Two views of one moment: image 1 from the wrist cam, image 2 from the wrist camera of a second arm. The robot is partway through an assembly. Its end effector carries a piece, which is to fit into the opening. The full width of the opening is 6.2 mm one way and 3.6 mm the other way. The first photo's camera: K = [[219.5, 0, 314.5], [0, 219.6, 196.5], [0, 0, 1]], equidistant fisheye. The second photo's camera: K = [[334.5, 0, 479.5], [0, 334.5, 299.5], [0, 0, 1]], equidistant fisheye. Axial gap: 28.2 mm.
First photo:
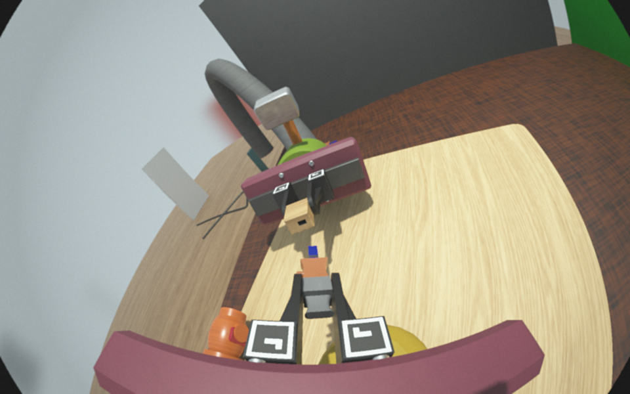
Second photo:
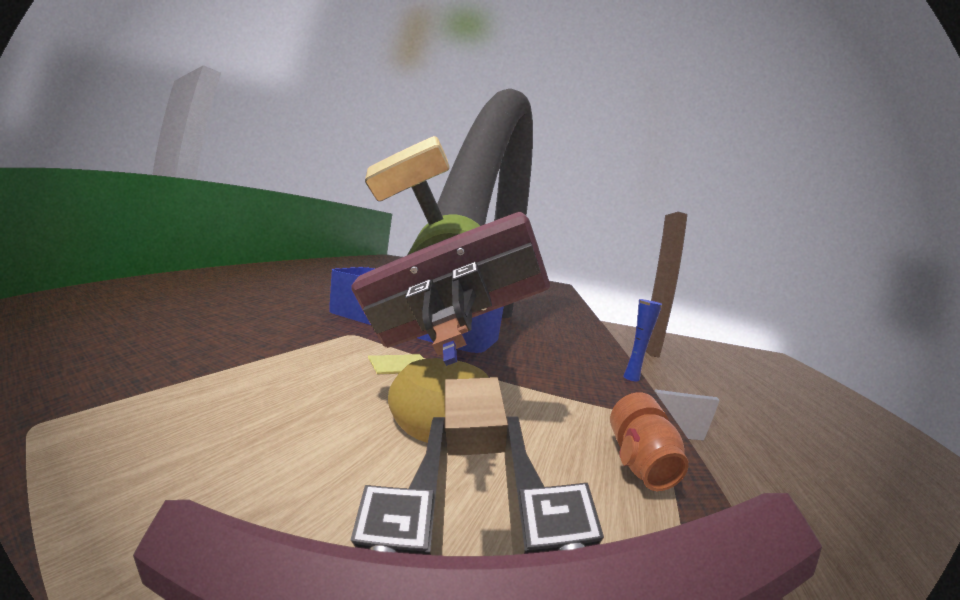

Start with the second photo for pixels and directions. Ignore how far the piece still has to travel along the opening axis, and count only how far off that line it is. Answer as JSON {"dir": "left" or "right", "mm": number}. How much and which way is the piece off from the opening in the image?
{"dir": "left", "mm": 5.5}

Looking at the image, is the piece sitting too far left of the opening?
Yes
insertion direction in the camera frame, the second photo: [0.08, 0.40, -0.91]
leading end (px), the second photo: [450, 361]
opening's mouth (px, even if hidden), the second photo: [464, 391]
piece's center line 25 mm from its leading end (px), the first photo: [315, 274]
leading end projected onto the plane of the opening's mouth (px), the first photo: [311, 225]

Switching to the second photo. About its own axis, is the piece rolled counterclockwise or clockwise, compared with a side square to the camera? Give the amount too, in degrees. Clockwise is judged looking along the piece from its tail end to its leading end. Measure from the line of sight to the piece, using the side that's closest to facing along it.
20° clockwise
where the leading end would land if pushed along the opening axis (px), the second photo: [450, 401]
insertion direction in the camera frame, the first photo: [-0.04, -0.39, 0.92]

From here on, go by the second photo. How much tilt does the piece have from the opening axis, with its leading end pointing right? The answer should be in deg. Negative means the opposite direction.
2
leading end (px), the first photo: [312, 247]
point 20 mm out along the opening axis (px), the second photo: [462, 362]

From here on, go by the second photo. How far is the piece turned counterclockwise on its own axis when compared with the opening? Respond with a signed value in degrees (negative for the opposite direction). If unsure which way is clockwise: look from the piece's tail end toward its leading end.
-21
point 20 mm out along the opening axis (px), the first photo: [301, 237]
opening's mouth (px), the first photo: [302, 222]
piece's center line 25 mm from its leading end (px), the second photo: [448, 335]

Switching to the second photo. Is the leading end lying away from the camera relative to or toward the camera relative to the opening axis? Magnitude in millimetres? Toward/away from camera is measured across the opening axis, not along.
5.0 mm away

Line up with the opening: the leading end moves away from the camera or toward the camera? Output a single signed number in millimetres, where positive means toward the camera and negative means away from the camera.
5.0
